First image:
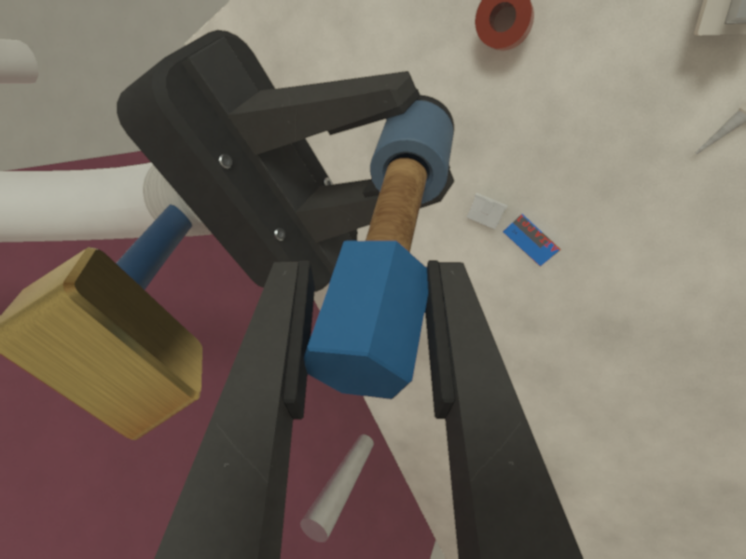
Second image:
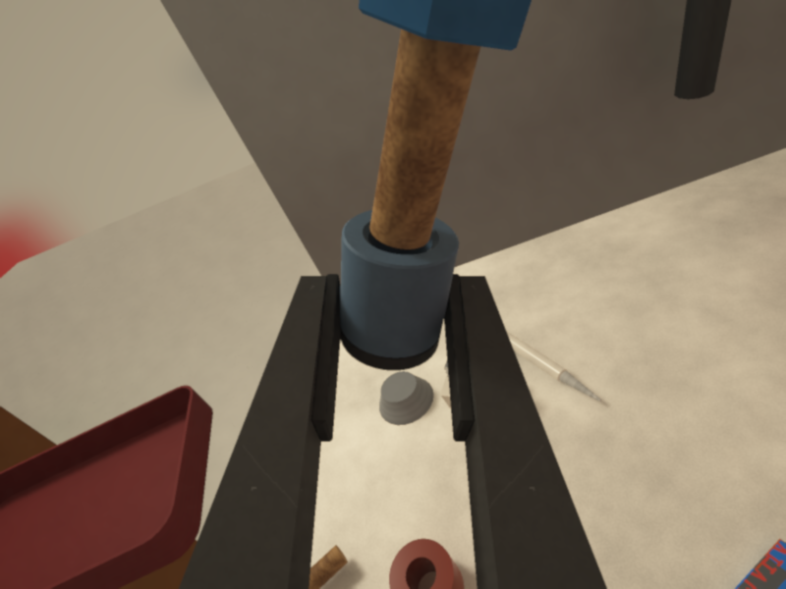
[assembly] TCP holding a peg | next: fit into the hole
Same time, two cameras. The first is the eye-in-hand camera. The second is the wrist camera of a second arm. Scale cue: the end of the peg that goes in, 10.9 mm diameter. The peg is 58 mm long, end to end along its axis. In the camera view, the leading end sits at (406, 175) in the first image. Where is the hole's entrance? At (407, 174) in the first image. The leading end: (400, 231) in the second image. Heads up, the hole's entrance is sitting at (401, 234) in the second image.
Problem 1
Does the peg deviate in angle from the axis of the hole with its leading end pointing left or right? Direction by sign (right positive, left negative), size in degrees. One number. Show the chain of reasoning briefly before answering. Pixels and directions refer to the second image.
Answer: Leading end at (400, 231)
30 mm back along its center line: (439, 44)
If it were straight, that would be at (421, 39)
The difference has a component of 18.5 px right
At about 7.34 px/mm, that's 18.5 / 7.34 = 2.5 mm
Its rear end leans asin(2.5 / 30) = 5° that way, so its leading end points left
Answer: -5
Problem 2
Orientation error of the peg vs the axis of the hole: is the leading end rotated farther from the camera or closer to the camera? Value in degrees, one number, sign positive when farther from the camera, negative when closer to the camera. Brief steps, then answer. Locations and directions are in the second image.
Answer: Leading end at (400, 231)
30 mm back along its center line: (439, 44)
If it were straight, that would be at (421, 39)
The difference has a component of 1.8 px closer to the camera
At about 1.07 px/mm, that's 1.8 / 1.07 = 1.7 mm
Its rear end leans asin(1.7 / 30) = 3° that way, so its leading end points farther from the camera
Answer: 3
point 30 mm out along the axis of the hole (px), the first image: (387, 251)
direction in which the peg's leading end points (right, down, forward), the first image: [0.22, -0.80, 0.56]
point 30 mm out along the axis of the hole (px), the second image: (422, 45)
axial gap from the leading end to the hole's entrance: 0.6 mm
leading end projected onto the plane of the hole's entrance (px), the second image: (399, 234)
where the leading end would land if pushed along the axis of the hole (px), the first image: (406, 173)
